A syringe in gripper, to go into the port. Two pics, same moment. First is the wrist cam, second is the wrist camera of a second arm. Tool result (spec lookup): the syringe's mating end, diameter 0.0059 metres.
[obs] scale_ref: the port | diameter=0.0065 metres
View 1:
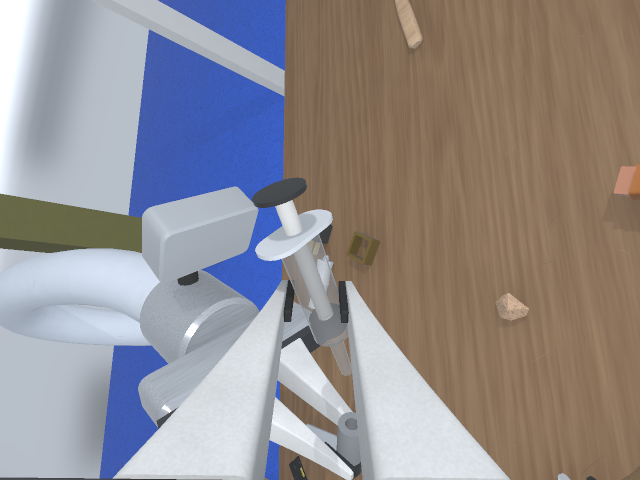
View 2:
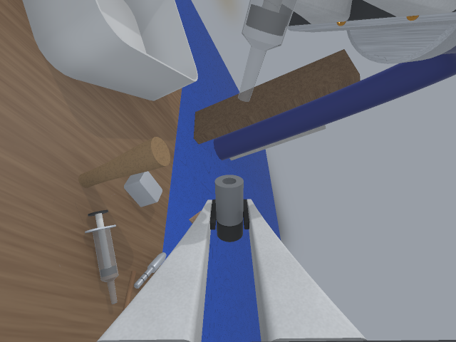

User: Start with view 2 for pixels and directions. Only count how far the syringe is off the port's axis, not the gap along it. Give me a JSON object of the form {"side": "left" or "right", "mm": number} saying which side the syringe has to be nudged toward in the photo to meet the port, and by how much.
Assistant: {"side": "left", "mm": 6.1}
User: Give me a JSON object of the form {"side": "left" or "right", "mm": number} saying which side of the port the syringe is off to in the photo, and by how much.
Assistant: {"side": "right", "mm": 6.1}
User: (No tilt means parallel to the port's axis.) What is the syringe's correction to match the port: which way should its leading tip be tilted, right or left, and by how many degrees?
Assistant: Right, 15 degrees
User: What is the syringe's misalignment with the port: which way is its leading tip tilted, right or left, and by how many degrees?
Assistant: Left, 15 degrees
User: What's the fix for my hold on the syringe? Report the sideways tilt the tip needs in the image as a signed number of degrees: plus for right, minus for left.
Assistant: 15°
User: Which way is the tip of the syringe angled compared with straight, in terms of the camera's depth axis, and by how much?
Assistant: Away from the camera, 10°
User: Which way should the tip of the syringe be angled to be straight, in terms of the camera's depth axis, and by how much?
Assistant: Toward the camera, 10°
